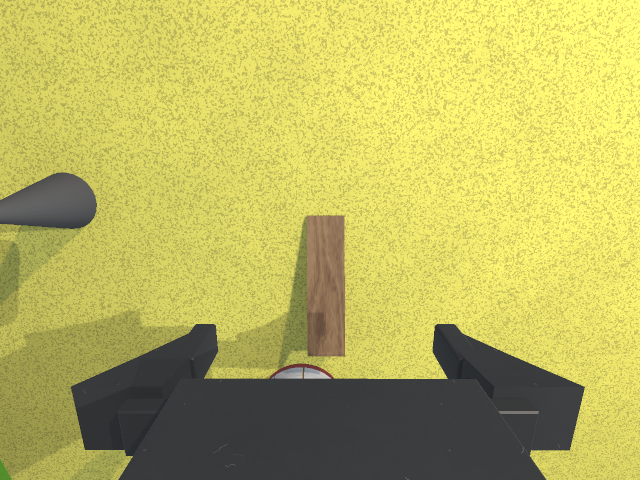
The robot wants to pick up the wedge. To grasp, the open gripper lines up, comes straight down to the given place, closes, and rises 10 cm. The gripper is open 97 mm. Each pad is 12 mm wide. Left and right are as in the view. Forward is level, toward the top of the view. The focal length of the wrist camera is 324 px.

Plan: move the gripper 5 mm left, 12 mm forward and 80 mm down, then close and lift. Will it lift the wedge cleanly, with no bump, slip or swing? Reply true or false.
false

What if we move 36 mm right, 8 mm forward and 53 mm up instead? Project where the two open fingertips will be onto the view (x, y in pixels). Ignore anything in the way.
[284, 411] and [624, 412]

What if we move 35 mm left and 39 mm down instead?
[177, 300] and [348, 300]

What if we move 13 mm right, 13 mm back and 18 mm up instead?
[238, 391] and [478, 391]
